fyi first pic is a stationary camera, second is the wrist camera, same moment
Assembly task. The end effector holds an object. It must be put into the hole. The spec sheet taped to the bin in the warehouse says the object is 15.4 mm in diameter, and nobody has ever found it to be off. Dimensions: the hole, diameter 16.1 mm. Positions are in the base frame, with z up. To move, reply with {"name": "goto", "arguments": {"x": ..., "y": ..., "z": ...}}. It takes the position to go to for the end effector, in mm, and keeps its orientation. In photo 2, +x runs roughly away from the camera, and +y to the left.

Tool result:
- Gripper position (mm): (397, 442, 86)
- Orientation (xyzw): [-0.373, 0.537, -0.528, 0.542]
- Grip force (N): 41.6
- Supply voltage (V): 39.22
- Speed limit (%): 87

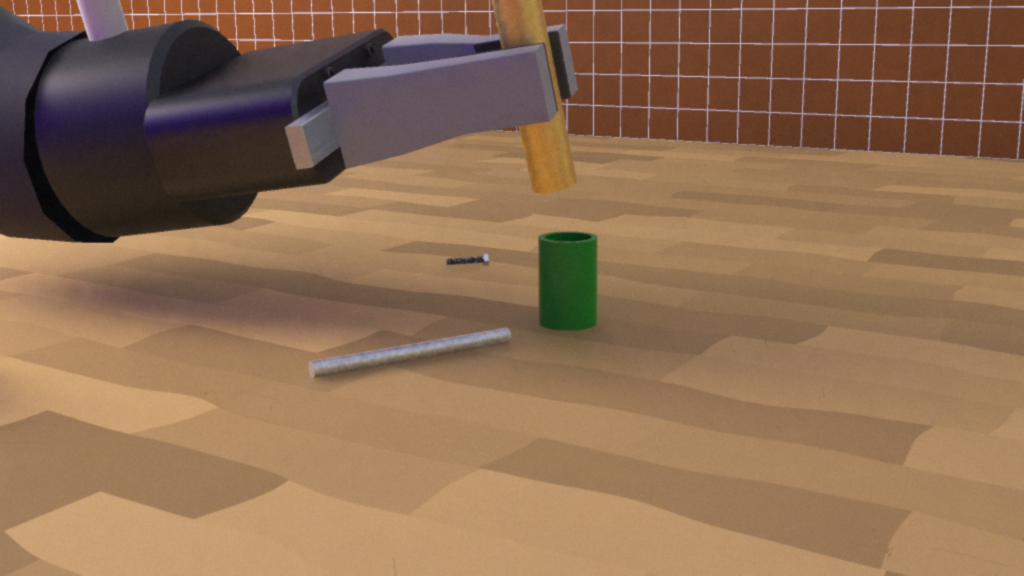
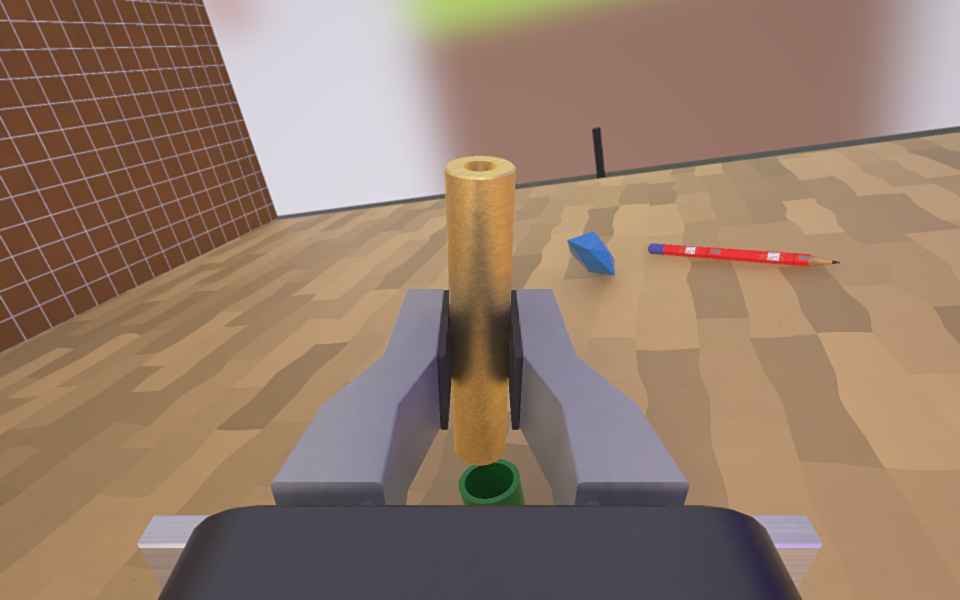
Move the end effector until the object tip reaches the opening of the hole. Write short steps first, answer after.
Now at (397, 442, 86)
Move by (5, 0, -17)
x: 397 + 5 = 402
y: 442 + 0 = 442
z: 86 - 17 = 69
Answer: {"name": "goto", "arguments": {"x": 402, "y": 442, "z": 69}}

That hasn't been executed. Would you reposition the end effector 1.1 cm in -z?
{"name": "goto", "arguments": {"x": 397, "y": 442, "z": 75}}

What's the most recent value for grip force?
41.6 N
